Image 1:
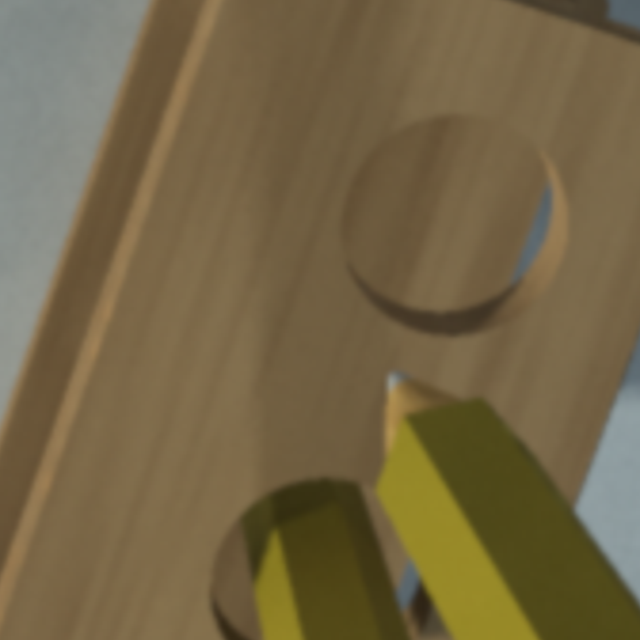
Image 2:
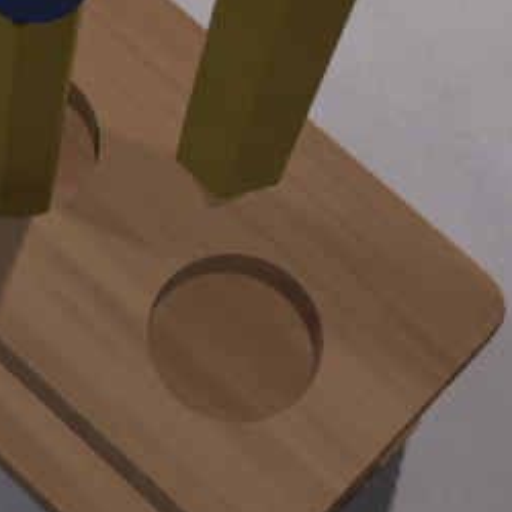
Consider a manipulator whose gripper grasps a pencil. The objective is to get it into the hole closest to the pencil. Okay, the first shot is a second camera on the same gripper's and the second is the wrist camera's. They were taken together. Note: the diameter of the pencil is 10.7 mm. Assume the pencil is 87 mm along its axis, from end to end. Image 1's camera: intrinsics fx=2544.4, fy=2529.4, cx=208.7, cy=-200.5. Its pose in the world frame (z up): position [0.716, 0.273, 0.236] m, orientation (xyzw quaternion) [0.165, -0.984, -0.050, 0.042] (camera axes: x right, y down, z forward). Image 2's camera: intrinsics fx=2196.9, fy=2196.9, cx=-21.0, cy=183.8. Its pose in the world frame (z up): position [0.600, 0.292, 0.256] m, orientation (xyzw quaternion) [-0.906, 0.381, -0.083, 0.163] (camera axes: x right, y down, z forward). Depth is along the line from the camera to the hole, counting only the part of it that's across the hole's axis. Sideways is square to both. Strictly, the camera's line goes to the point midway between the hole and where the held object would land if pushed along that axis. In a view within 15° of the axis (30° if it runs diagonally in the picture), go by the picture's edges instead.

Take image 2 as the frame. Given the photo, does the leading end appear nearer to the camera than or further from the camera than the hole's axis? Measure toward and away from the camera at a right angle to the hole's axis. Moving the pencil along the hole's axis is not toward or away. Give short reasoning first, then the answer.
Image 2: leading end at [212, 203], hole at [235, 337]
Image 1: leading end at [396, 378], hole at [454, 225]
Let g be the gap along the axis, d the offset away from image 2's camera, and s the offset to the right in image 2
s ≈ -6.9 mm
In image 2 it looks 10.6 mm out along the axis: 0.32 g + 0.95 d + 0.05 s = 10.6
In image 1 it looks 7.3 mm out along the axis: 0.32 g - 0.45 d - 0.84 s = 7.3
Solving: g = 14.2 mm, d = 6.7 mm
=> further
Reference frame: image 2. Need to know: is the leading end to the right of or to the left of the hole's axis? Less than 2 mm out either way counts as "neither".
left
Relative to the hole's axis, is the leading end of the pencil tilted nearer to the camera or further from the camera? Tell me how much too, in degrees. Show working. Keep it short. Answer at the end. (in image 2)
If it were straight, the pencil would be seen about 22° from end-on
It's seen about 18° from end-on
Its tail end leans 22 - 18 = 4° nearer to the camera, so its leading end points further from the camera
=> 4° further
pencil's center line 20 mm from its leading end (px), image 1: [461, 483]
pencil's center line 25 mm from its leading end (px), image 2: [241, 118]
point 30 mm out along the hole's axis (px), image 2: [281, 236]
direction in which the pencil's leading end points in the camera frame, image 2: [0.00, 0.30, 0.95]
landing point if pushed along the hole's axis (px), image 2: [194, 253]
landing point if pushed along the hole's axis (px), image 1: [370, 316]
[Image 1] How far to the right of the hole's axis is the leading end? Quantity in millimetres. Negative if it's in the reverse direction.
-8.9
